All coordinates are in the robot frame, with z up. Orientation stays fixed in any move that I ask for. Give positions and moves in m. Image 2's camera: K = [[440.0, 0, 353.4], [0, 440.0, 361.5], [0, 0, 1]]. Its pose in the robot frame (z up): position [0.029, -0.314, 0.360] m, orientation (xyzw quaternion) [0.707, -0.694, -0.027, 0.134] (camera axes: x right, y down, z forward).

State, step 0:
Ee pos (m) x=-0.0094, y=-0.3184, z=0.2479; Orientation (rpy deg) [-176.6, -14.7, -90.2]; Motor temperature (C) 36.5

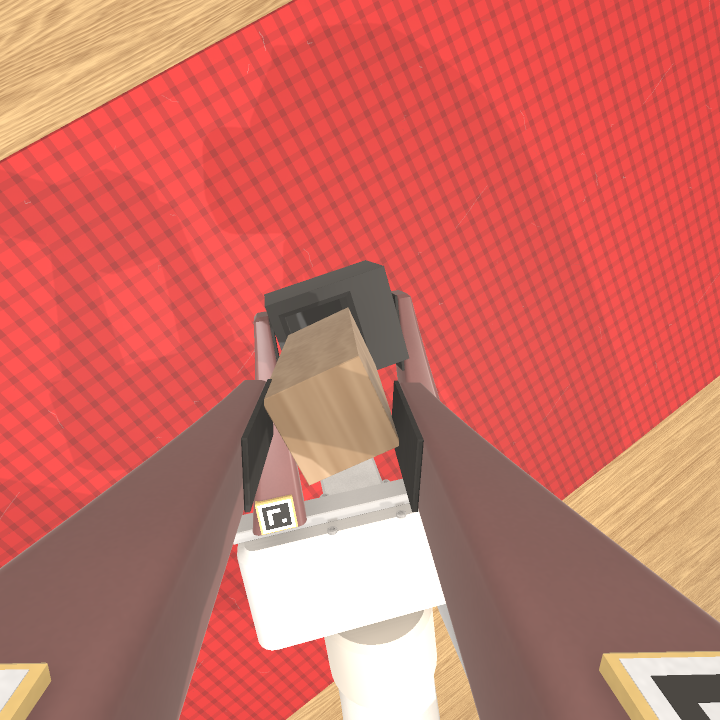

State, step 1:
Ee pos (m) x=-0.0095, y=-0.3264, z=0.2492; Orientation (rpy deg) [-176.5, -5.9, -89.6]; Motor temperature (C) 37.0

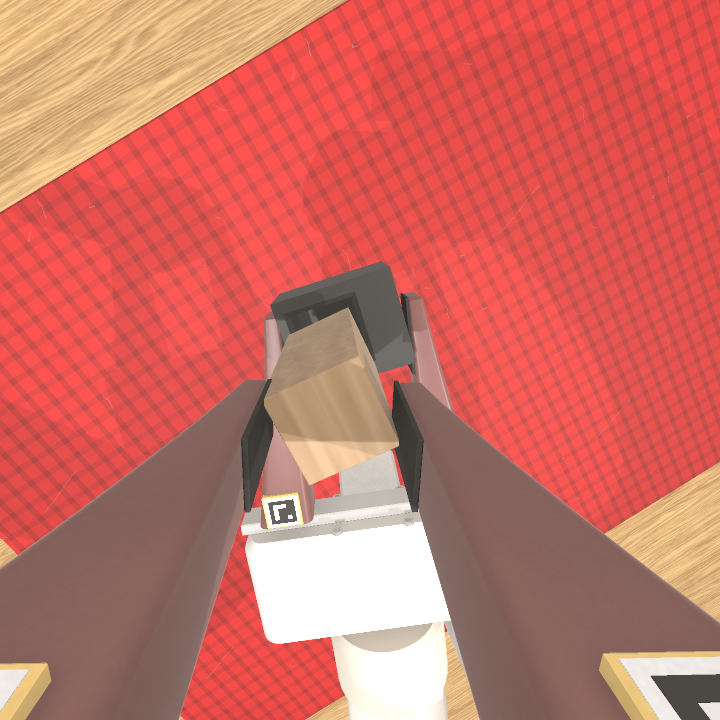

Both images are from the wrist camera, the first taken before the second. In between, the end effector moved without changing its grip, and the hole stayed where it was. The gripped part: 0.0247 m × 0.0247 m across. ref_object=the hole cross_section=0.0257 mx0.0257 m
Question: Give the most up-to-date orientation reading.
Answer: [-176.5, -5.9, -89.6]
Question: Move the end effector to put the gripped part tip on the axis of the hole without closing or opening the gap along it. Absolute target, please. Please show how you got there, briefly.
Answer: Now at x=-0.0095, y=-0.3264, z=0.2492
Move by x=0.0021, y=0.0009, z=0.0000
x: -0.0095 + 0.0021 = -0.0074
y: -0.3264 + 0.0009 = -0.3255
z: 0.2492 + 0.0000 = 0.2492
Answer: x=-0.0074, y=-0.3255, z=0.2492
